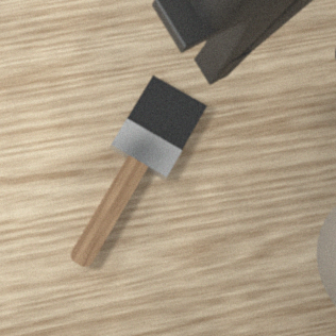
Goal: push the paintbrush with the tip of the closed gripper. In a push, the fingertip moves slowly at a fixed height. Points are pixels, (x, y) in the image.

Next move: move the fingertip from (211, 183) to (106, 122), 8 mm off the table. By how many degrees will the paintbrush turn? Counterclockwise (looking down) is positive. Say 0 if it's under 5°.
42
